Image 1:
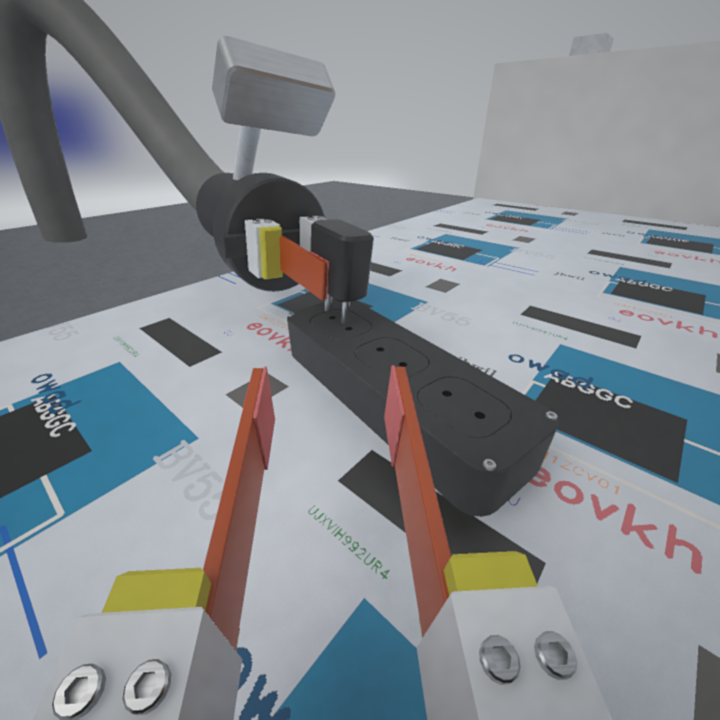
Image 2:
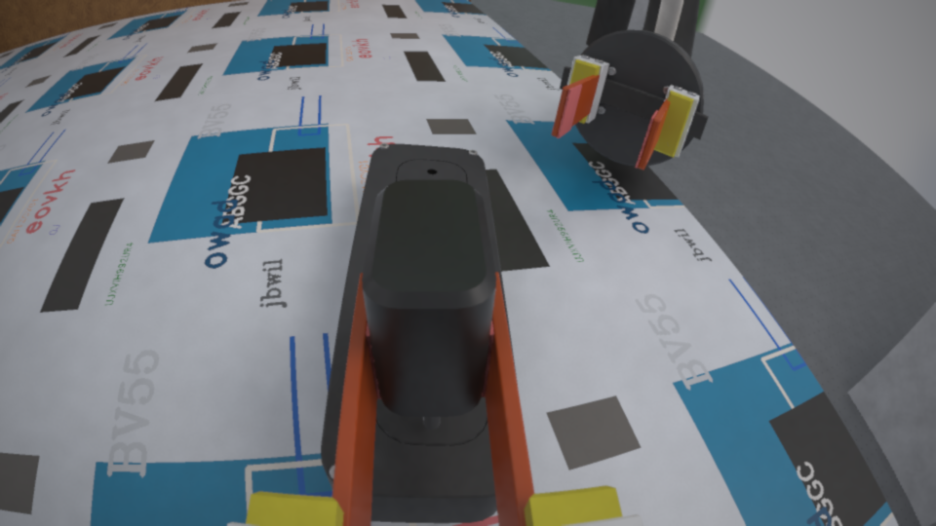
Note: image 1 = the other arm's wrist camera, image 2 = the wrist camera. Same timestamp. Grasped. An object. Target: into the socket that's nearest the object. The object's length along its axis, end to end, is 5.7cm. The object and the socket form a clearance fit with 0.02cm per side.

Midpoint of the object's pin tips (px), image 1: (335, 316)
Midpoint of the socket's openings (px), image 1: (340, 323)
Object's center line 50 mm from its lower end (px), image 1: (341, 239)
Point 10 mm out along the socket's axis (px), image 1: (339, 309)
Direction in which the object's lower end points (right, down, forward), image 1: [-0.10, 0.83, 0.56]
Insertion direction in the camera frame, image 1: [0.00, 0.83, 0.56]
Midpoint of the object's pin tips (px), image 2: (431, 393)
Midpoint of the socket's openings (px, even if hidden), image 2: (431, 381)
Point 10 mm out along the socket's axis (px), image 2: (433, 362)
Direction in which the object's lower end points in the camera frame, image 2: [-0.05, 0.76, 0.65]
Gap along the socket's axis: 0.23 cm
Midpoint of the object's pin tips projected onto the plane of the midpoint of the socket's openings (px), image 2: (430, 397)
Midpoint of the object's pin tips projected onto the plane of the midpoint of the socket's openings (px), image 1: (336, 319)

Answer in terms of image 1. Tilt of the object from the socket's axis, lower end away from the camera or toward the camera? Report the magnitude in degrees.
Away, 1°

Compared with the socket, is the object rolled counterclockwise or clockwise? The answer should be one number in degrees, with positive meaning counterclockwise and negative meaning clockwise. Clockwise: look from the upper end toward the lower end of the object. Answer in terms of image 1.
0

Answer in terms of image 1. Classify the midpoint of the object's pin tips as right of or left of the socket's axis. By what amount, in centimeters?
Left, 0.28 cm

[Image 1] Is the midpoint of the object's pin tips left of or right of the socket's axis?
Left

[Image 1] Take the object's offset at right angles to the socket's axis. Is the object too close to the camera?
No.

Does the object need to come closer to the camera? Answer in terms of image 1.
Yes.

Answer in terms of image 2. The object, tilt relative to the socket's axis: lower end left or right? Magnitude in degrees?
Right, 5°

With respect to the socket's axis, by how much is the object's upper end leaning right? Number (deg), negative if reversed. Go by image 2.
-5

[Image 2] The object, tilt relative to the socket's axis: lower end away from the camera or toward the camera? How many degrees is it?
Toward, 3°

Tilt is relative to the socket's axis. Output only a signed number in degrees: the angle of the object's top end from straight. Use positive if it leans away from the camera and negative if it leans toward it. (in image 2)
3
